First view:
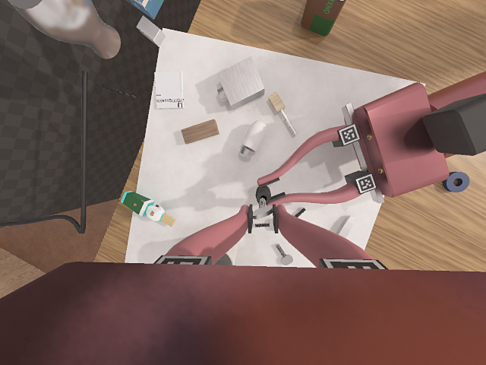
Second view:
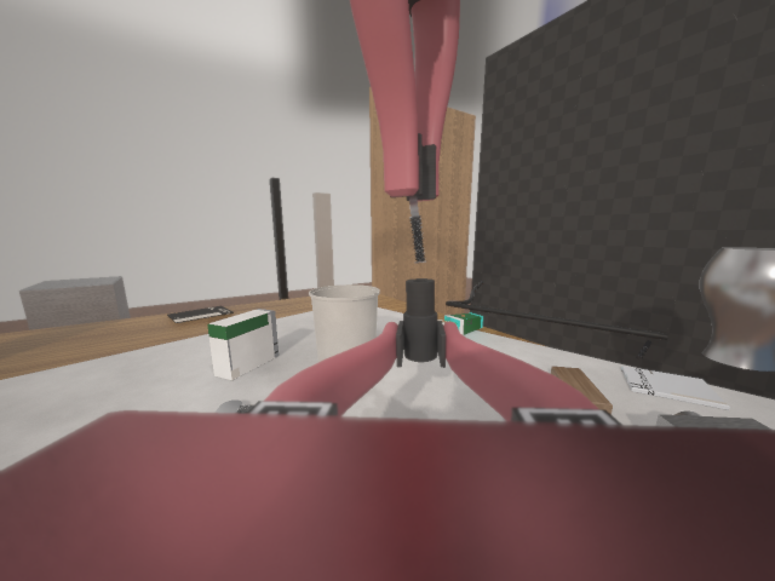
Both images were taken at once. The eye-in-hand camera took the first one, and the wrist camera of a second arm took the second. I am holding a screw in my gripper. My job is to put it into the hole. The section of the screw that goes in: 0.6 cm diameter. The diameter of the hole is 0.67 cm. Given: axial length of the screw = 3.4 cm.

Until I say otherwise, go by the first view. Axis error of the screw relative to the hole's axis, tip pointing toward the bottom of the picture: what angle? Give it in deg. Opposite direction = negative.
-7
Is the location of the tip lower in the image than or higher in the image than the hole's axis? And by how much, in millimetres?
Lower, 0.1 mm
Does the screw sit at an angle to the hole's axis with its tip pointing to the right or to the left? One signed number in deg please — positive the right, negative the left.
0
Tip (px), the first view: (262, 200)
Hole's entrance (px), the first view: (263, 198)
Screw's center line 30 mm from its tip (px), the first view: (262, 213)
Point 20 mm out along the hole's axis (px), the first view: (263, 203)
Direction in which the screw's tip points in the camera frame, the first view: [0.09, -0.28, 0.96]
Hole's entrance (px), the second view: (420, 280)
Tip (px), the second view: (420, 262)
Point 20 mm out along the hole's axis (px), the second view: (419, 238)
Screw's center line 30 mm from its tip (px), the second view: (413, 198)
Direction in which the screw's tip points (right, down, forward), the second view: [0.14, 0.98, 0.16]
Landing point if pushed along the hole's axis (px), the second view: (420, 280)
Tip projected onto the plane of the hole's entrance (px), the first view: (262, 198)
